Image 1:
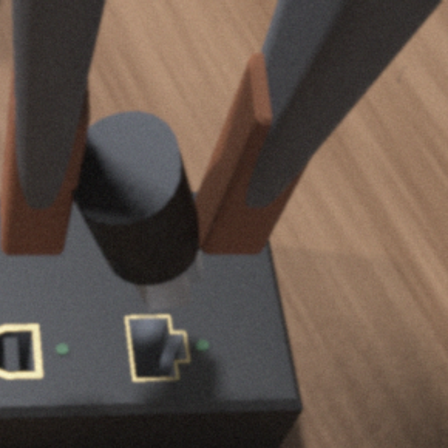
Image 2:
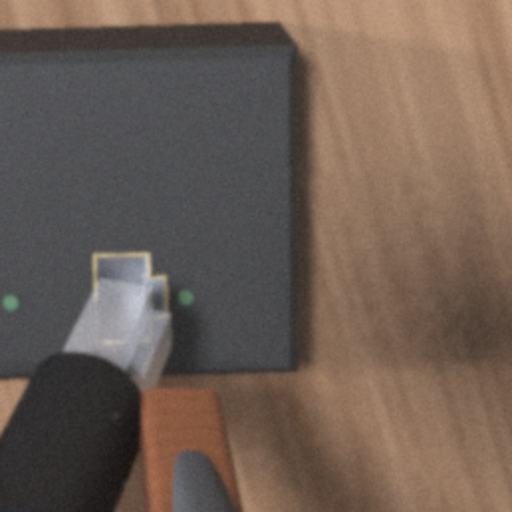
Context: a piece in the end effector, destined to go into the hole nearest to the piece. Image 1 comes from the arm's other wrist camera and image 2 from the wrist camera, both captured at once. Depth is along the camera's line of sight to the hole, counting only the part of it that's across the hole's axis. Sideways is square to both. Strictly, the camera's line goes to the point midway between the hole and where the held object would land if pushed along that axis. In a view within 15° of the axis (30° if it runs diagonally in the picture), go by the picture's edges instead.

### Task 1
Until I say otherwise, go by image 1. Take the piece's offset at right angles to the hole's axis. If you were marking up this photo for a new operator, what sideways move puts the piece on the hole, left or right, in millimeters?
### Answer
Right, 1.4 mm
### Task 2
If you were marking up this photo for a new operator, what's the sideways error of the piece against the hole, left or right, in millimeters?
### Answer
Left, 1.4 mm
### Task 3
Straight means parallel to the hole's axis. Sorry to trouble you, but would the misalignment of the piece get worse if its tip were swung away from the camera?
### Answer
Yes
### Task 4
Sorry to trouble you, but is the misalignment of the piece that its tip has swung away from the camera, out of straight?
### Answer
Yes
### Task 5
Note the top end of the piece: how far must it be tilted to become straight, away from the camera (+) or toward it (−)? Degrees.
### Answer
21°
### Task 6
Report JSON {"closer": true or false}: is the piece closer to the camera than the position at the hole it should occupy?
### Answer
{"closer": false}
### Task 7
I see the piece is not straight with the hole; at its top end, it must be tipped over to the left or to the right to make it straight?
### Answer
It must be tipped to the right.
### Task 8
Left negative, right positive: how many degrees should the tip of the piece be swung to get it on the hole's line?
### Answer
-13°
